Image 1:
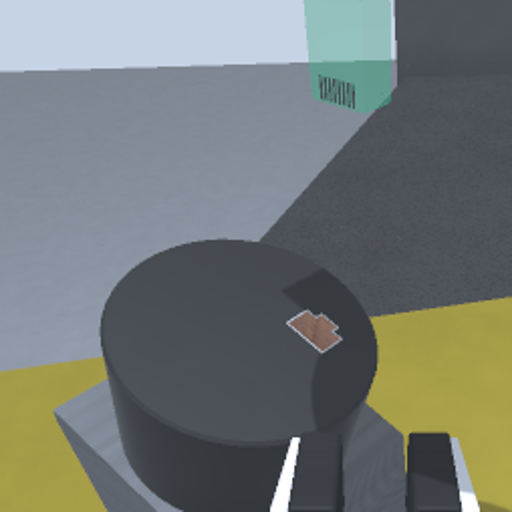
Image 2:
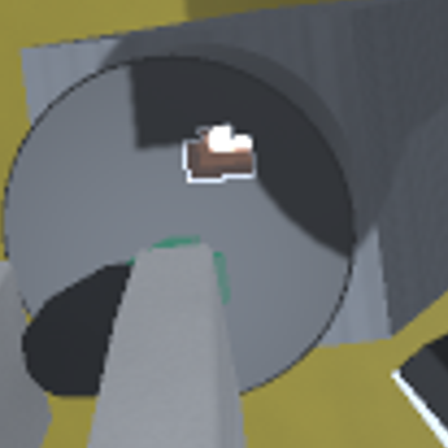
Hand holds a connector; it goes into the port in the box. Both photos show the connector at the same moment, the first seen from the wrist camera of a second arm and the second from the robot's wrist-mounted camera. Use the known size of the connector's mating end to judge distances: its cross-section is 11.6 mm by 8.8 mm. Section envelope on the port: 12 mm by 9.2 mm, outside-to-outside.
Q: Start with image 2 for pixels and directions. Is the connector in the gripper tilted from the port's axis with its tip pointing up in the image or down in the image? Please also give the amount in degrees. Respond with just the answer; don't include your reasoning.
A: up, 4°
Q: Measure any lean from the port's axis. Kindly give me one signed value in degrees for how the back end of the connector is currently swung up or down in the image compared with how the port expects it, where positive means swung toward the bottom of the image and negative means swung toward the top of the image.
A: +4°
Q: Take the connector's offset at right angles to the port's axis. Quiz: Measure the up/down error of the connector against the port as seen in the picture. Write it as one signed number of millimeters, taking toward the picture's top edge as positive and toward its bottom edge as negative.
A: -7 mm
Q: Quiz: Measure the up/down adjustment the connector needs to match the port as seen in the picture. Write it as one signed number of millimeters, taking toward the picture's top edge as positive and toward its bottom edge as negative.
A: +7 mm
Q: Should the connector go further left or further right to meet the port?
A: left
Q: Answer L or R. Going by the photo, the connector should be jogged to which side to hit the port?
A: L
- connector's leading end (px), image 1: (351, 101)
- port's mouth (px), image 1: (314, 331)
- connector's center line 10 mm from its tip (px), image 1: (347, 28)
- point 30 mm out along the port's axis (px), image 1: (334, 233)
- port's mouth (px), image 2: (219, 158)
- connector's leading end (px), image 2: (189, 275)
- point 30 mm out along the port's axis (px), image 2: (195, 186)
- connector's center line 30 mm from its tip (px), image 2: (80, 348)
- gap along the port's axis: 62 mm
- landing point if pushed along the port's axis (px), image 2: (238, 194)
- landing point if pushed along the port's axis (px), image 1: (302, 350)
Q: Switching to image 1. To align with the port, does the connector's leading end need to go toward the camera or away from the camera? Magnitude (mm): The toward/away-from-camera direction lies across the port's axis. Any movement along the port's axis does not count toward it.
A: away, 7 mm
